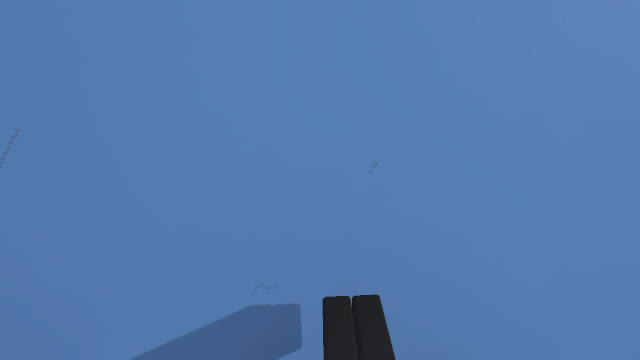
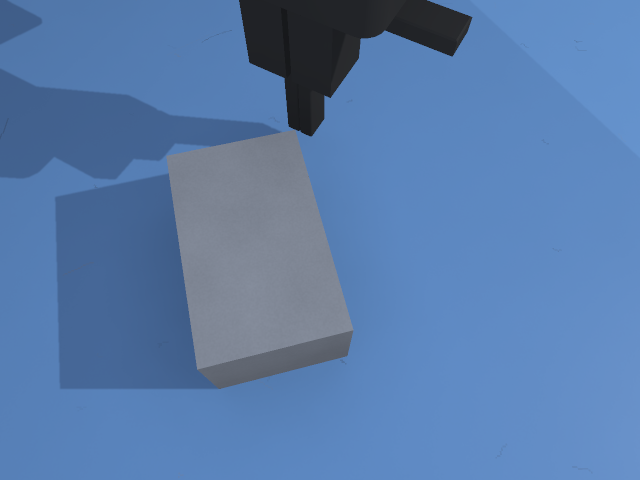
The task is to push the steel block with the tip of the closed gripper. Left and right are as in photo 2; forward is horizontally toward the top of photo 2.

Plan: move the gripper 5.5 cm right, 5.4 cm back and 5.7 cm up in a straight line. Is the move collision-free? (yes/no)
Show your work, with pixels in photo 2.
Path of the gripper's tip: [306, 123] to [496, 145]
Height above the table: 1.2 cm to 6.9 cm
Nothing is in the way.
Answer: yes
